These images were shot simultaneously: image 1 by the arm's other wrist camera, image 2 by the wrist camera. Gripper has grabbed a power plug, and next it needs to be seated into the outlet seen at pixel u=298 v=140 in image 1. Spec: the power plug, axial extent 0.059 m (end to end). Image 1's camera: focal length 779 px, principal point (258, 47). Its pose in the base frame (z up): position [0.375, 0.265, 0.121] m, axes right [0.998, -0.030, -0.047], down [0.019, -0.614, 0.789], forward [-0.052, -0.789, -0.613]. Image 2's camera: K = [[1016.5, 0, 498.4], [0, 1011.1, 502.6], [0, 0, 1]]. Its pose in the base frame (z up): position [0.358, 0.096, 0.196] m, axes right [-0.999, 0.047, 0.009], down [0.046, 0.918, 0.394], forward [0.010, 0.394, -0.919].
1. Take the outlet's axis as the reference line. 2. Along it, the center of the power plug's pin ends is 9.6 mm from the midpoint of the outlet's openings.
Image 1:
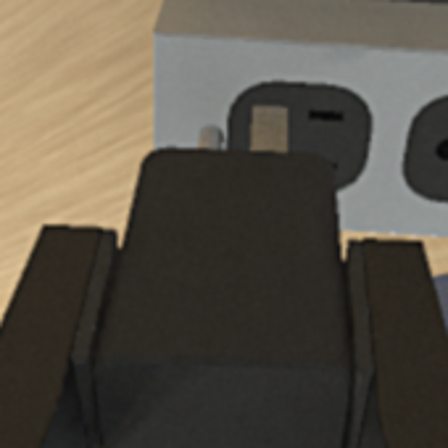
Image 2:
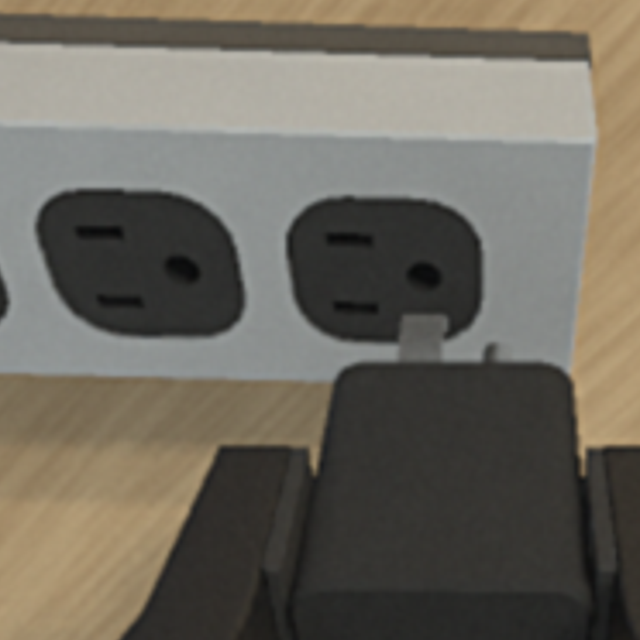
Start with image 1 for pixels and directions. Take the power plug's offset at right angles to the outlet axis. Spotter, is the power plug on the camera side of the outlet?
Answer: Yes

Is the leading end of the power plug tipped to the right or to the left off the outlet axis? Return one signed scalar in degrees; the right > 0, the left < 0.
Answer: 0

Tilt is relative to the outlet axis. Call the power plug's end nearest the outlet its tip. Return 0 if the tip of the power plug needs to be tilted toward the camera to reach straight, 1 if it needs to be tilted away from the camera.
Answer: 1

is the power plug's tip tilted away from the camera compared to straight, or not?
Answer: no
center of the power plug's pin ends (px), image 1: (242, 134)
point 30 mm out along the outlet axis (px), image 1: (302, 237)
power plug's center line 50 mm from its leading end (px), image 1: (226, 360)
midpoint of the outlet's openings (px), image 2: (386, 276)
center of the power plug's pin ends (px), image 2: (459, 352)
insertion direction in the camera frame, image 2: [0.00, -0.75, 0.67]
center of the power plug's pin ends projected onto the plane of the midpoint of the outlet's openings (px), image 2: (461, 313)
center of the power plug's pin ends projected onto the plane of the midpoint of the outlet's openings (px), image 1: (244, 108)
